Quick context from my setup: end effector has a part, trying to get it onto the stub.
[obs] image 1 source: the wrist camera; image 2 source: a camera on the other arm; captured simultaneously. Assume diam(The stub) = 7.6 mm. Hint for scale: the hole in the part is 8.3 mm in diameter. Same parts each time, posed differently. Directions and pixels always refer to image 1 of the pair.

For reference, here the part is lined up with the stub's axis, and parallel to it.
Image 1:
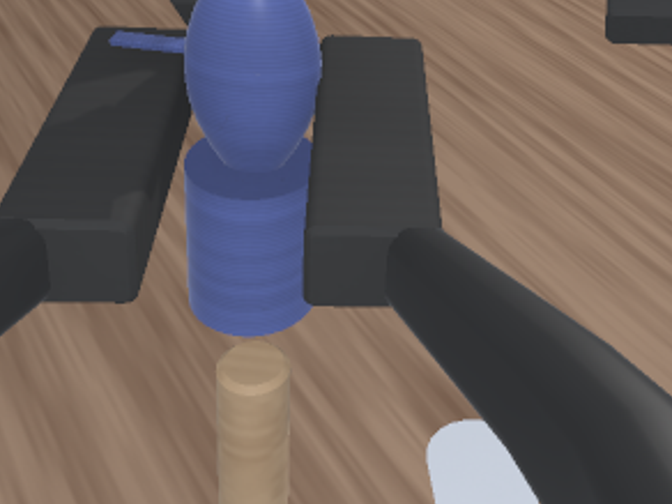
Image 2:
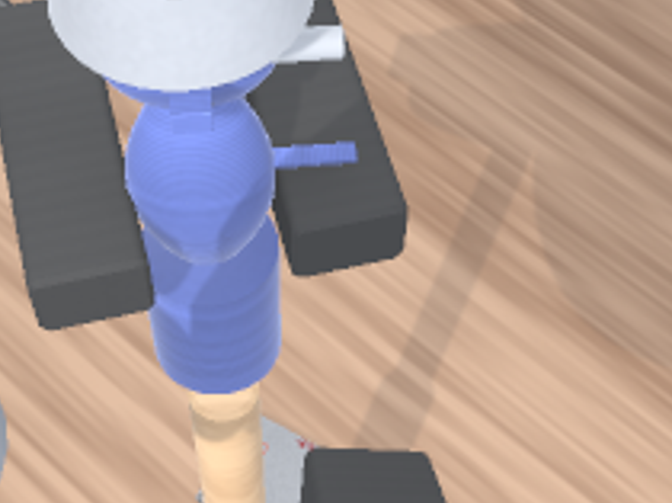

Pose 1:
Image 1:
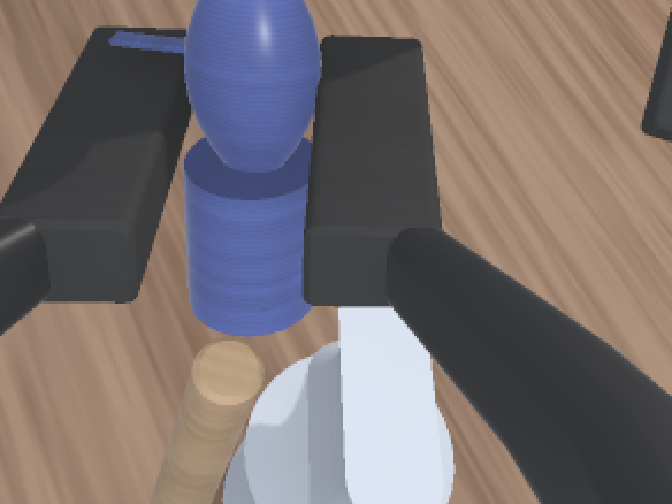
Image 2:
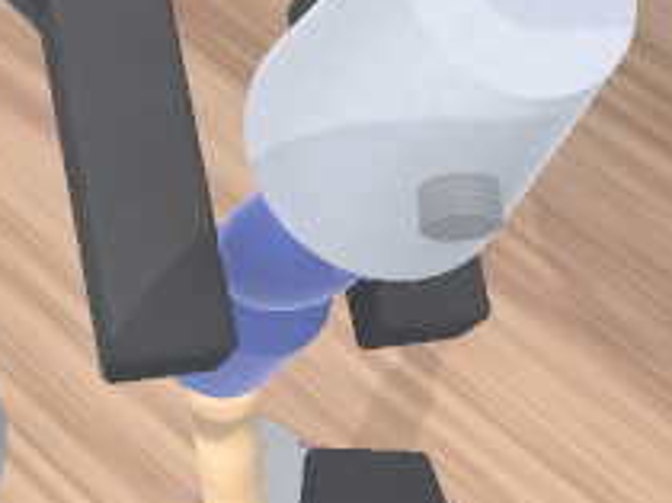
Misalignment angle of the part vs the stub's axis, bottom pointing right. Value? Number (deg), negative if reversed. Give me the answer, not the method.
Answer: 16
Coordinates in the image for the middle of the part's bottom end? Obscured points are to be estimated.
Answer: (253, 294)
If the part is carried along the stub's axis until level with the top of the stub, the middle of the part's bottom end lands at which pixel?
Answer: (231, 353)

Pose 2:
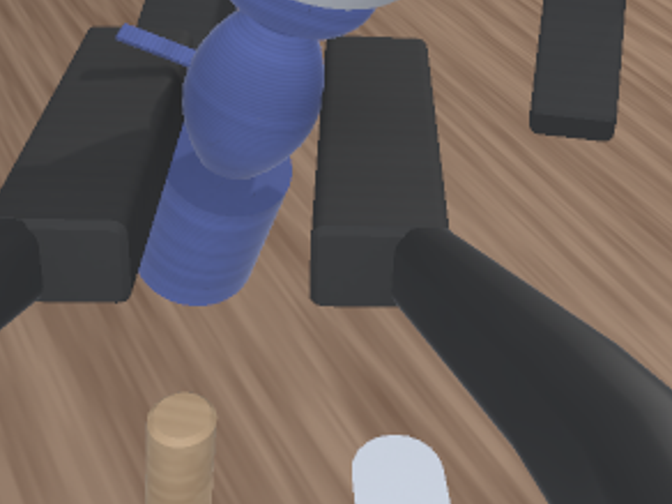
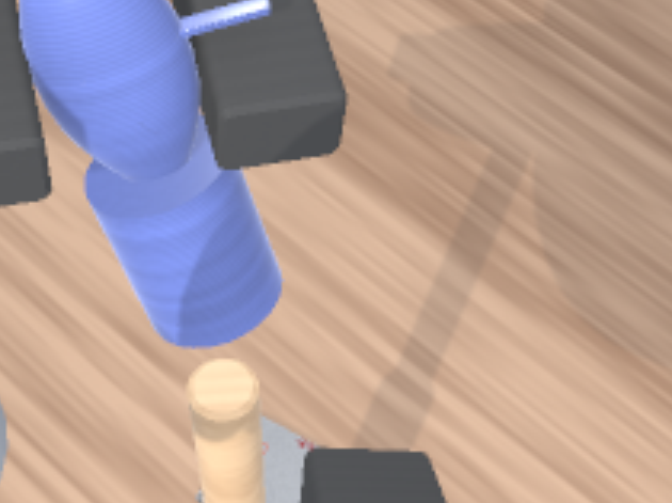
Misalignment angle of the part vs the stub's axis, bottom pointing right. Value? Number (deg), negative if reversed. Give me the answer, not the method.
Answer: -10
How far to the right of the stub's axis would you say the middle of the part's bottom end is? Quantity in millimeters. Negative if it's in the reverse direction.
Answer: 0
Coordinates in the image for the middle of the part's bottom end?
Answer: (193, 254)
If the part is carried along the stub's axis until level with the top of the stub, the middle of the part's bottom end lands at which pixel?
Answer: (187, 395)

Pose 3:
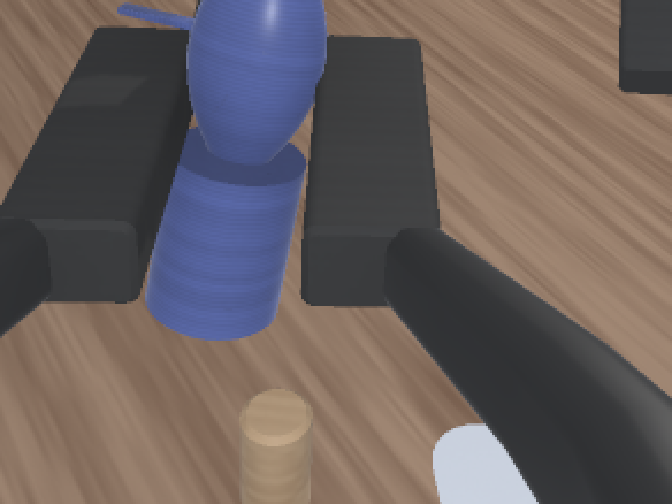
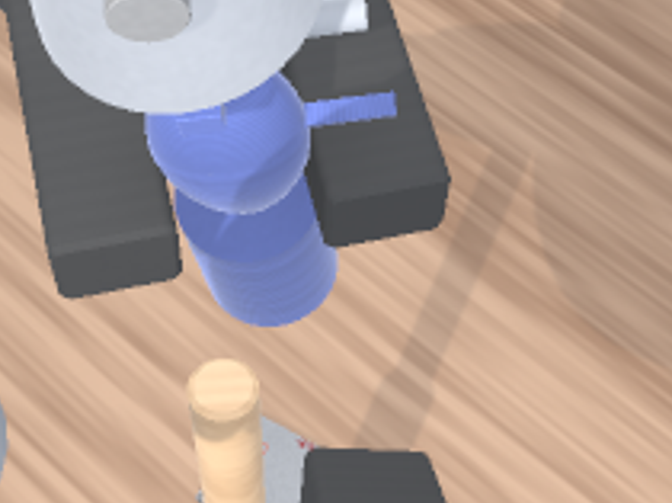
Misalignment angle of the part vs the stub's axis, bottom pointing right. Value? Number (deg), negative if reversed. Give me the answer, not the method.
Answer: -10
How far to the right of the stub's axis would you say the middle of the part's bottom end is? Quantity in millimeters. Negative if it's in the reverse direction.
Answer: -6
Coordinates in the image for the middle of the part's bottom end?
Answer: (211, 303)
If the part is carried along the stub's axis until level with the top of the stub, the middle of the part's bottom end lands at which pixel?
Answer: (215, 427)

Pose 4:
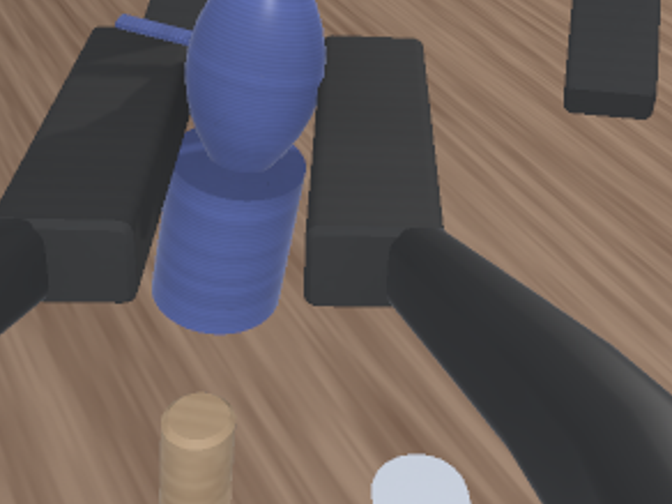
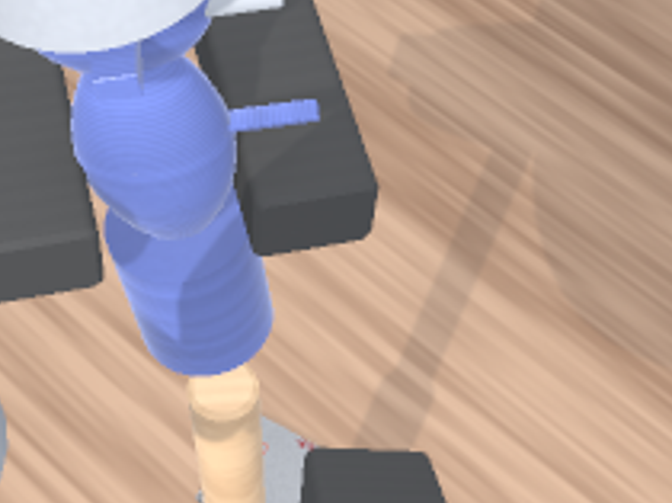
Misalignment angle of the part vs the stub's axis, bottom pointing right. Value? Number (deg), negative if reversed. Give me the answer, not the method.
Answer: -5
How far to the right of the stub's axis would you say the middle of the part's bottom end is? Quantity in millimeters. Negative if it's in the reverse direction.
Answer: 1
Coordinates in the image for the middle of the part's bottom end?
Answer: (216, 291)
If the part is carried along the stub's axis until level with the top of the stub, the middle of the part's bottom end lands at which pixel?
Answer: (210, 405)
